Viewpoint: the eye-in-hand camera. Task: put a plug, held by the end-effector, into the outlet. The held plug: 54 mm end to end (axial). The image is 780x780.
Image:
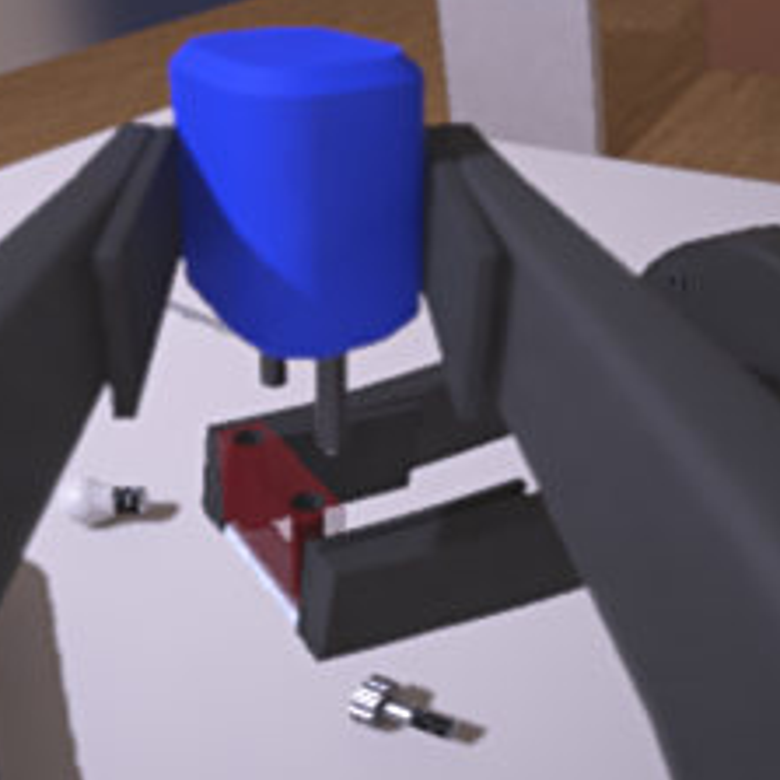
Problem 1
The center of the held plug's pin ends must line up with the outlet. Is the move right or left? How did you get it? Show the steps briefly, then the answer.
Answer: Leading end at (301, 412), outlet at (276, 468)
Gap along the axis ≈ 9.4 mm
Pushed straight in, it lands at (302, 463)
Its miss has a component of 26.3 px right
Scale that way ≈ 6.74 px/mm
Offset = 26.3 / 6.74 = 3.9 mm
Final answer: left

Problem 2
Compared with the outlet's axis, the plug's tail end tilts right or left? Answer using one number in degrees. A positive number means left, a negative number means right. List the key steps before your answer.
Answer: Leading end at (301, 412)
50 mm back along its center line: (290, 74)
If it were straight, that would be at (291, 73)
The difference has a component of 1.2 px left
At about 7.91 px/mm, that's 1.2 / 7.91 = 0.2 mm
Its tail end leans asin(0.2 / 50) = 0° that way
Final answer: 0

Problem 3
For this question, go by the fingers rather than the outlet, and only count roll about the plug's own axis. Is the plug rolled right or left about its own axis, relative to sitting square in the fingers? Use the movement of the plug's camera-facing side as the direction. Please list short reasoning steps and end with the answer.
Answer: Across its leading end, its midline runs from (288, 416) to (314, 409)
Square in the fingers, that would run from (286, 413) to (315, 412)
So it's rolled about 26° right
Final answer: right

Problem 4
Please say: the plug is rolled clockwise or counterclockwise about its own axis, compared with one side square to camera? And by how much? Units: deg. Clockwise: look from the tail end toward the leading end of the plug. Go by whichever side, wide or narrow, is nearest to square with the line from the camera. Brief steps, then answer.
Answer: Across its leading end, its midline runs from (288, 416) to (314, 409)
Square to the camera, that would run from (286, 413) to (315, 412)
So it's rolled about 25° counterclockwise
Final answer: counterclockwise, 25 deg

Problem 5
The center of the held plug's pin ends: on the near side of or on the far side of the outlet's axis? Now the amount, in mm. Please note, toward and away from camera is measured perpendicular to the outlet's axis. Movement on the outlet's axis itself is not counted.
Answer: far side, 0.9 mm

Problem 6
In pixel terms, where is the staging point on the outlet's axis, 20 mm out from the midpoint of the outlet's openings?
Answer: (271, 354)

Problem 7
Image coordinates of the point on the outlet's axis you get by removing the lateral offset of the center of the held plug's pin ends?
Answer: (274, 417)
